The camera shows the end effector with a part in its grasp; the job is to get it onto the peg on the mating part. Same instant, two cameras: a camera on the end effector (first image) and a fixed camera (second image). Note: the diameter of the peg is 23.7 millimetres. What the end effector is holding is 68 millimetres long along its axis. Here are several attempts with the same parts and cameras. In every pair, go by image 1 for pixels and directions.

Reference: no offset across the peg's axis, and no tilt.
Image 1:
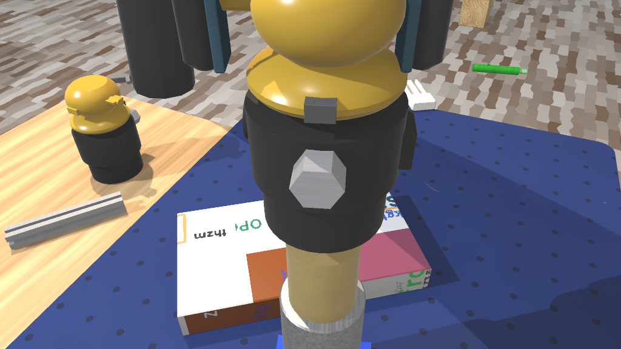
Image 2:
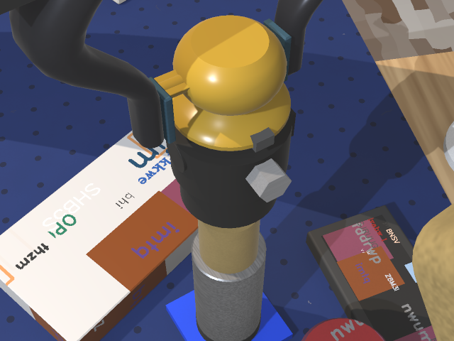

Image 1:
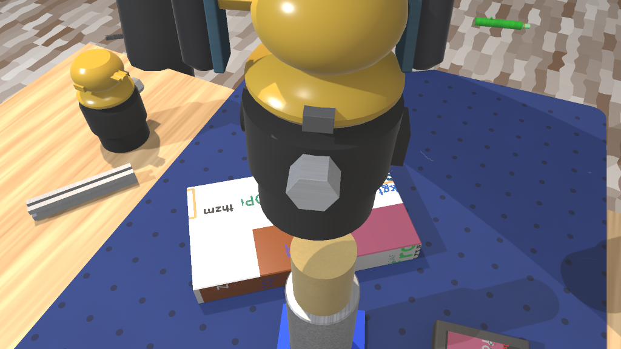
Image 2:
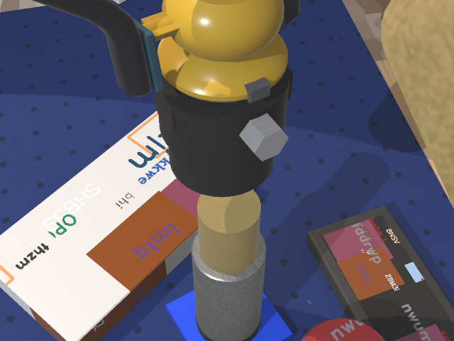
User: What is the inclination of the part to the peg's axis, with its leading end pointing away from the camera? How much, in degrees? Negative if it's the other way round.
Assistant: -2
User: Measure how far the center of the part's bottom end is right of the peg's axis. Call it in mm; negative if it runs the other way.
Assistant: -3
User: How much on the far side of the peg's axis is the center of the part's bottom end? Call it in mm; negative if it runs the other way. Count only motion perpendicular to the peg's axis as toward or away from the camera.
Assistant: 1
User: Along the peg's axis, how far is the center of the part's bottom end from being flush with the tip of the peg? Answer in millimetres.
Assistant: 30 mm
